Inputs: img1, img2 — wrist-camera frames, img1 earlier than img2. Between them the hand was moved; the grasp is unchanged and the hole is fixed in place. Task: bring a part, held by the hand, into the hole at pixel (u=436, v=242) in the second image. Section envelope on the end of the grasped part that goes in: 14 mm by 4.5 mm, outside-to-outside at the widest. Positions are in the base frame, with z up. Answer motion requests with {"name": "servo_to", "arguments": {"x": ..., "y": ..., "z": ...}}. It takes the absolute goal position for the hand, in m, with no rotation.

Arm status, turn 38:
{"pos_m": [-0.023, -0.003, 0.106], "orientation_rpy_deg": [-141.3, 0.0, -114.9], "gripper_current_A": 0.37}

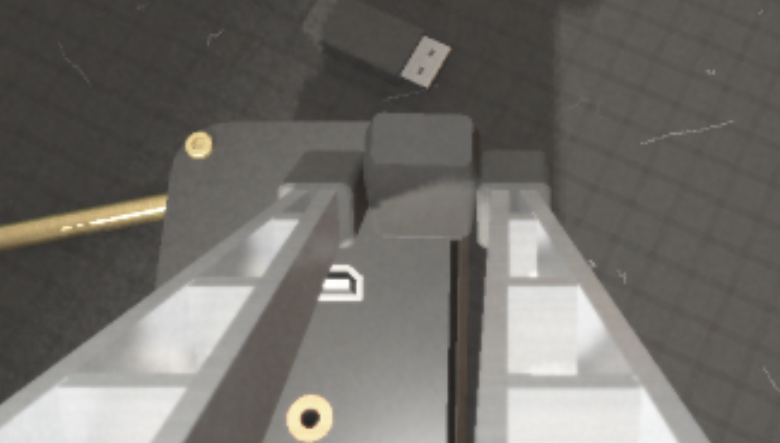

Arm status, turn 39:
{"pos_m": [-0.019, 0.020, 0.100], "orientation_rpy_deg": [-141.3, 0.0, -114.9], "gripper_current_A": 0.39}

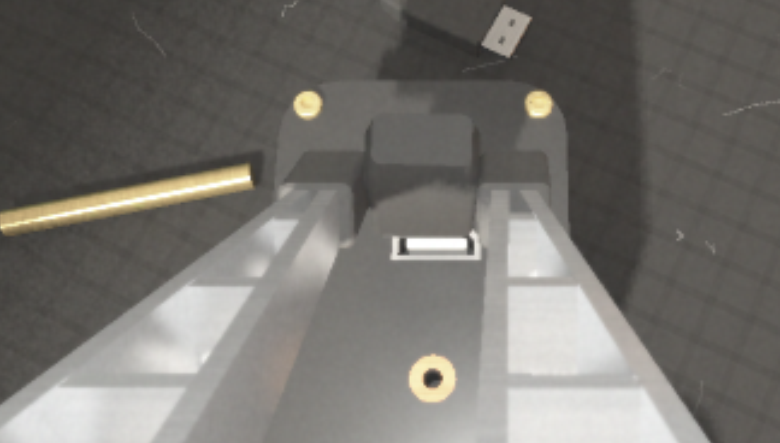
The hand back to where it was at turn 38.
{"name": "servo_to", "arguments": {"x": -0.023, "y": -0.003, "z": 0.106}}
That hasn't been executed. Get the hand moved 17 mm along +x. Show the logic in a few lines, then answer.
Now at [-0.019, 0.020, 0.100]
Move by [0.017, 0.000, 0.000]
x: -0.019 + 0.017 = -0.002
y: 0.020 + 0.000 = 0.020
z: 0.100 + 0.000 = 0.100
=> {"name": "servo_to", "arguments": {"x": -0.002, "y": 0.020, "z": 0.100}}
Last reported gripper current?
0.39 A
